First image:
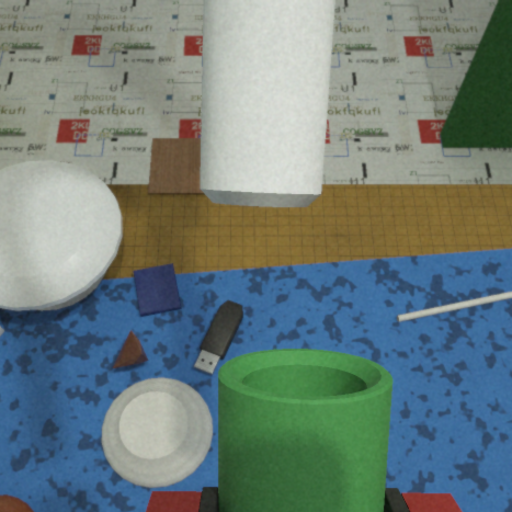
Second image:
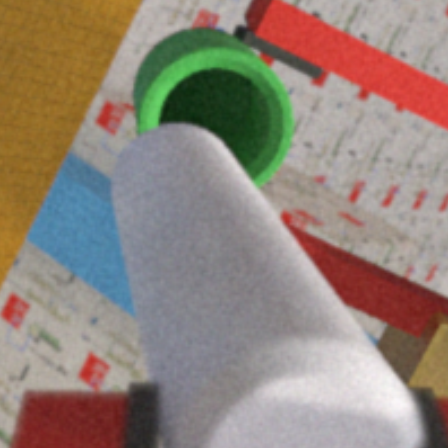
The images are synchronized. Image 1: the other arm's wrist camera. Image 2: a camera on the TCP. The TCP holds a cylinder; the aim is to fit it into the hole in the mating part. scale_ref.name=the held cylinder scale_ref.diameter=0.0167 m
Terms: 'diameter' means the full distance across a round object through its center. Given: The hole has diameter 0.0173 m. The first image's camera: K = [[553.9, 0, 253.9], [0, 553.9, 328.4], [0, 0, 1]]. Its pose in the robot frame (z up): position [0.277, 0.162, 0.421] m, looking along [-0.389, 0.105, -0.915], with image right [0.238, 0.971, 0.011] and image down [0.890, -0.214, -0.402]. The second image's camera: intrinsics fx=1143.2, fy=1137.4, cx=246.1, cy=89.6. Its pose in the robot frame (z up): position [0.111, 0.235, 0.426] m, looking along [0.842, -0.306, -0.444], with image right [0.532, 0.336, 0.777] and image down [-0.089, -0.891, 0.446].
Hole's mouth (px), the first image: [304, 370]
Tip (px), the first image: [260, 204]
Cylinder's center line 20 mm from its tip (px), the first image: [267, 45]
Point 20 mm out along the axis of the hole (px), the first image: [309, 223]
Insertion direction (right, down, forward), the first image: [-0.01, 0.97, 0.23]
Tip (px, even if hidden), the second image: [173, 183]
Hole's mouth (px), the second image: [216, 125]
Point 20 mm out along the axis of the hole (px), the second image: [230, 154]
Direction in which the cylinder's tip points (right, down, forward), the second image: [-0.16, -0.15, 0.98]
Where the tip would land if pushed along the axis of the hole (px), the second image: [165, 147]
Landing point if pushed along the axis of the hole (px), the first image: [257, 359]

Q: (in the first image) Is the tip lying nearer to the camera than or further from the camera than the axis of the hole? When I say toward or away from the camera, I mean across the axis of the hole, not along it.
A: Further

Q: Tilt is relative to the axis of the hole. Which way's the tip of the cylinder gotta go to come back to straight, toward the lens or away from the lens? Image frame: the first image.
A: Toward

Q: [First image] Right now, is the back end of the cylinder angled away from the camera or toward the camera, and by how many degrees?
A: Toward the camera, 2 degrees

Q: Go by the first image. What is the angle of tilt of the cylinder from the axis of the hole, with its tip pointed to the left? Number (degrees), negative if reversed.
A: 2

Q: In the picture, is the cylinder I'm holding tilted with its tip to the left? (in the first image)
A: Yes

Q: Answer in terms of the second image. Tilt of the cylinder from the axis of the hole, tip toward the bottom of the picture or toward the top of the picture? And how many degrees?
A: Down, 1 deg

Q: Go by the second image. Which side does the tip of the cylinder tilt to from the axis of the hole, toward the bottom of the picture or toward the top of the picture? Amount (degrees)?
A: Down, 1 deg
